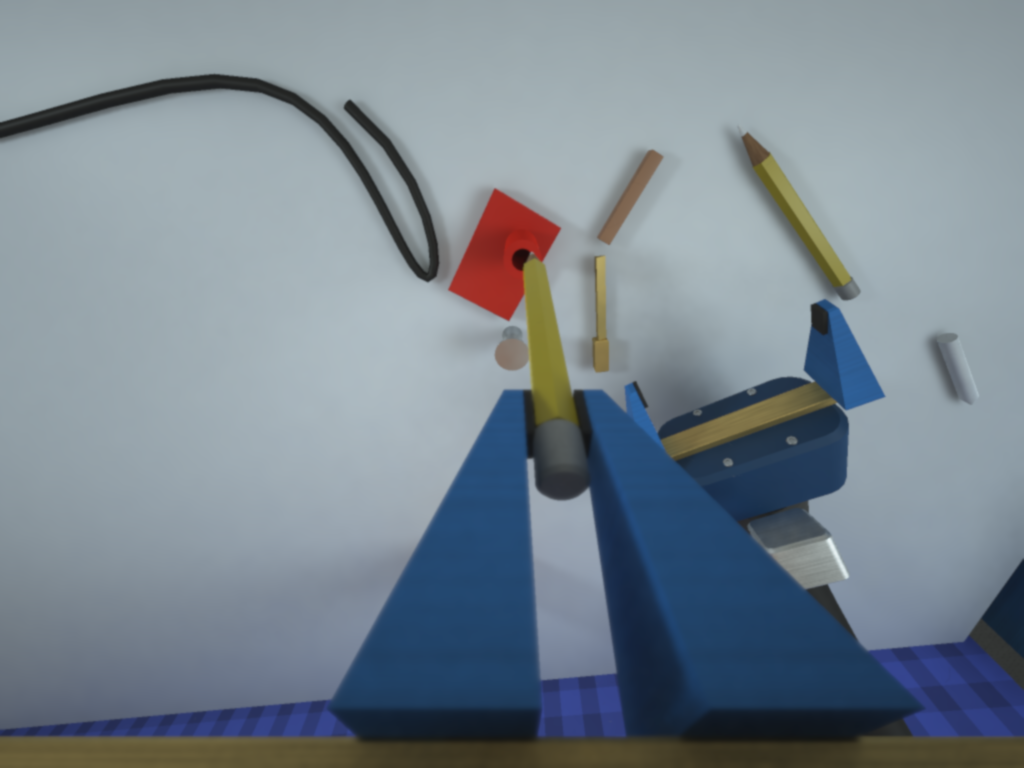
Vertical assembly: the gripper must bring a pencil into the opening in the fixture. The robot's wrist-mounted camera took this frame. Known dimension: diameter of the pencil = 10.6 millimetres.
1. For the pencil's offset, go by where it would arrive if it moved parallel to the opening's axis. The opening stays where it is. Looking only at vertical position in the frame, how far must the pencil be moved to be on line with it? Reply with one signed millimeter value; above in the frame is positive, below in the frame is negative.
-5.0 mm

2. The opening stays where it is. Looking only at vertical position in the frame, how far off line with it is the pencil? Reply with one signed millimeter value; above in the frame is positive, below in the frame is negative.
+5.0 mm

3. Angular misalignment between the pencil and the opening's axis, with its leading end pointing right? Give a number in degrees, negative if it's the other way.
-0.4

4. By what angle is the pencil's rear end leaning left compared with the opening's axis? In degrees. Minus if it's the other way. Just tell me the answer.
-0.4

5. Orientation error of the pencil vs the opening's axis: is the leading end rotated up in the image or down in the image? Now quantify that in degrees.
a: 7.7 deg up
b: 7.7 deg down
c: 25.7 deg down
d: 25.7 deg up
a
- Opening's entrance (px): (522, 259)
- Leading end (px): (531, 253)
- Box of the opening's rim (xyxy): [511, 248, 533, 270]
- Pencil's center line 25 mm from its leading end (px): (534, 271)
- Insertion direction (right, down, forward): [0.01, -0.49, 0.87]
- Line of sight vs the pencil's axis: 17.6 deg
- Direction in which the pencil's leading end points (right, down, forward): [0.00, -0.60, 0.80]

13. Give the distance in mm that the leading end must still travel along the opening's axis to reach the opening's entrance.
Can't tell exactly from nearly end-on: probably 6 to 27 mm. A look from the side would settle it.
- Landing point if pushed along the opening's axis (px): (531, 249)
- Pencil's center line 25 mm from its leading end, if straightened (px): (534, 263)
